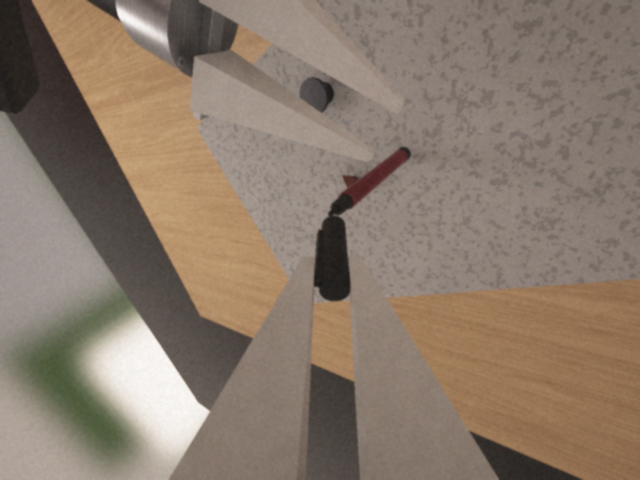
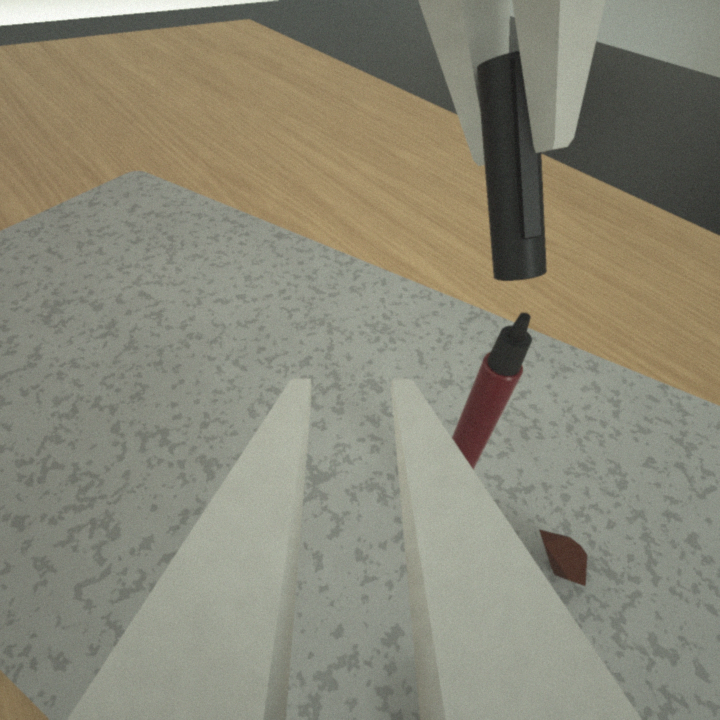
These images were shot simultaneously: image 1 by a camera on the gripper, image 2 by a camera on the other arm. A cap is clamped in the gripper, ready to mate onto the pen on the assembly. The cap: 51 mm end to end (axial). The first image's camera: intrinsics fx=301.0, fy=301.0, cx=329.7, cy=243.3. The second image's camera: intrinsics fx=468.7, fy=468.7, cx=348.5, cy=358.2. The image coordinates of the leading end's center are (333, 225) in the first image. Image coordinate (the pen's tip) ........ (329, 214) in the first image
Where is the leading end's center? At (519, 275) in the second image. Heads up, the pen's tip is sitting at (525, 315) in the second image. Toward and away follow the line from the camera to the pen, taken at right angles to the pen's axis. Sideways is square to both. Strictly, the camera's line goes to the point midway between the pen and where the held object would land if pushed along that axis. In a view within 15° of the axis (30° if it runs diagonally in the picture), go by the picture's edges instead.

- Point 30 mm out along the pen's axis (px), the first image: (299, 239)
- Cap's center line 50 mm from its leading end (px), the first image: (334, 289)
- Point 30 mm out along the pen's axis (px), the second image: (570, 215)
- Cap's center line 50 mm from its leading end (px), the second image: (506, 64)
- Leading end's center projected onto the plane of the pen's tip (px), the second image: (510, 298)
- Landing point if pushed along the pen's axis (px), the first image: (340, 219)

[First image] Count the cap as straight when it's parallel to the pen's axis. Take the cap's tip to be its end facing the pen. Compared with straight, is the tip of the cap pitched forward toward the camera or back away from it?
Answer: The tip is pitched back away from the camera.

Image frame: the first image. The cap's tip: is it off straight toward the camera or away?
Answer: Away, by 22°.

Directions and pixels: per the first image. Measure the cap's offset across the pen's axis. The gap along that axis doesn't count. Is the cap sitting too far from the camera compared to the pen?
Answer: No

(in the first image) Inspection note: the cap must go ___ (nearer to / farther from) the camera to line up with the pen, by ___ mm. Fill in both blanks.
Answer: Farther from, 4.2 mm

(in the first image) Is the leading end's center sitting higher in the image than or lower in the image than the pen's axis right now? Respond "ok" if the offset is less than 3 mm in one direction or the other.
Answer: Lower

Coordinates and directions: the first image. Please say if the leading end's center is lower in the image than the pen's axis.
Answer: Yes

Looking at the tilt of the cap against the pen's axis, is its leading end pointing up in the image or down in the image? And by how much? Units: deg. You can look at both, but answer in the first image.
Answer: Up, 24°

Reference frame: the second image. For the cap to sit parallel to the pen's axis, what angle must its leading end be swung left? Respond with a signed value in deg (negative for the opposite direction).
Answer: 25

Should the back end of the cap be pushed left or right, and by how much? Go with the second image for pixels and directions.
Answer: Right, 25°
